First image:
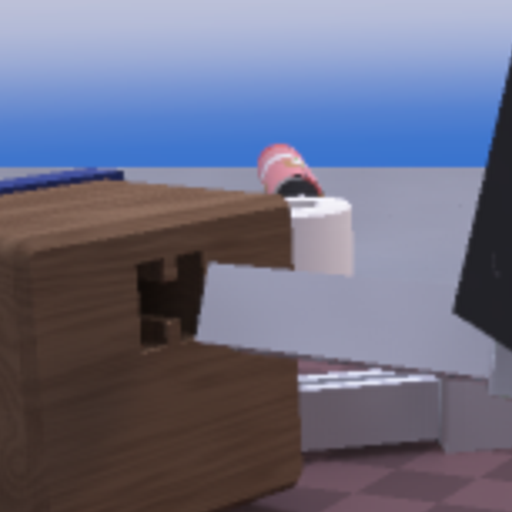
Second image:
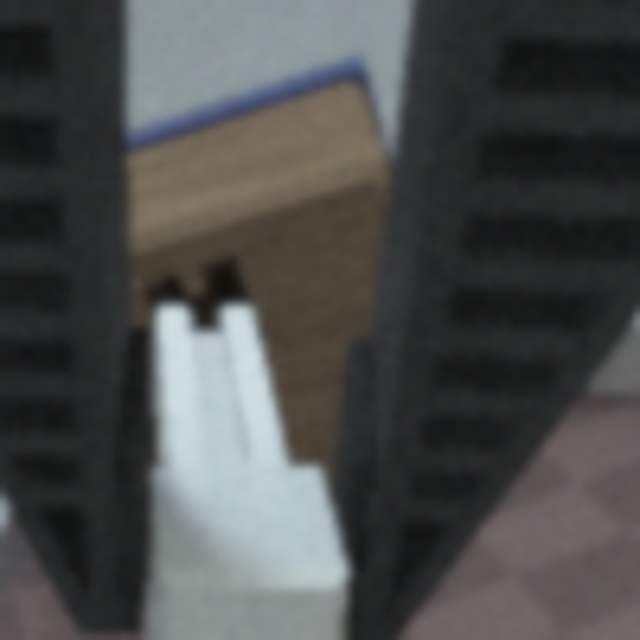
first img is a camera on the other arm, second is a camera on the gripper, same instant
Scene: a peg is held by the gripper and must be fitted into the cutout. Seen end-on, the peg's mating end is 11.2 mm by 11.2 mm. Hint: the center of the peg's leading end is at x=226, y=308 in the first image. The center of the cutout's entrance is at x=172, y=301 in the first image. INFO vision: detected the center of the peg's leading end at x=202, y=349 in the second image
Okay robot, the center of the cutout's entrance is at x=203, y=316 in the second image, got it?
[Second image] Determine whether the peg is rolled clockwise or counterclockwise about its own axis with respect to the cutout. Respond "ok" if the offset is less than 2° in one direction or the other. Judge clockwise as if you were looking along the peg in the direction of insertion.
Clockwise
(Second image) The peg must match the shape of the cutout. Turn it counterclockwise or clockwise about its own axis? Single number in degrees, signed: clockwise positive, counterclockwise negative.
-20
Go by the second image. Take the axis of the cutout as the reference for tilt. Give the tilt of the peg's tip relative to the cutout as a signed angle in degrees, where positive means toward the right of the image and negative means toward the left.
-3°
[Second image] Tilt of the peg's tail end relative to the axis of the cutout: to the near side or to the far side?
Near side
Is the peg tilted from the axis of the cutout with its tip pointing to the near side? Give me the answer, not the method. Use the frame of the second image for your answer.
No
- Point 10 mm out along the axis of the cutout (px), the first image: x=220, y=308
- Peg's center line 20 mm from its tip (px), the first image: x=336, y=320
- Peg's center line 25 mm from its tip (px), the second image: x=214, y=430
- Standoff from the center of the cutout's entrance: 11.1 mm
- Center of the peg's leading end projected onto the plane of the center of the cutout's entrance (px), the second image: x=203, y=316
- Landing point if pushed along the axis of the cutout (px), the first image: x=172, y=301
